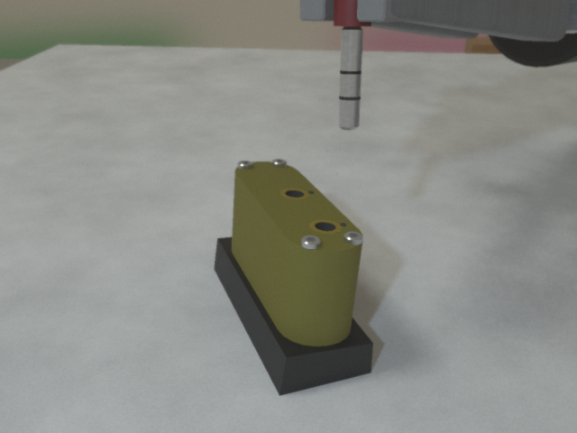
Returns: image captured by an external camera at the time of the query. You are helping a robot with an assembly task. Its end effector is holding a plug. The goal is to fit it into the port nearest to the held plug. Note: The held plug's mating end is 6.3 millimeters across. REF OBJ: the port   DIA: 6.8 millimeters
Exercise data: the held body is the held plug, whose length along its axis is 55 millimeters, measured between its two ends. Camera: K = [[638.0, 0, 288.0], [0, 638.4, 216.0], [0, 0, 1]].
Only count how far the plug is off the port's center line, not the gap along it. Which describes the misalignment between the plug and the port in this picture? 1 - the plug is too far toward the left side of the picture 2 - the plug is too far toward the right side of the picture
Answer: 2

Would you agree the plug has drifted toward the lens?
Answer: No

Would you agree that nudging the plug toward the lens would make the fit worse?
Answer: No

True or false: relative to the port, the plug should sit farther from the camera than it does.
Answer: False

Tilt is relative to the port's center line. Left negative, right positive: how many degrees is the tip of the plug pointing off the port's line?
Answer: 5°

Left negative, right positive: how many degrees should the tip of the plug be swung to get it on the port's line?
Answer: -5°

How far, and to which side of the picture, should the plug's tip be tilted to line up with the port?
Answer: 5° to the left

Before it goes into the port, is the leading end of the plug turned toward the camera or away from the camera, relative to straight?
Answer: toward
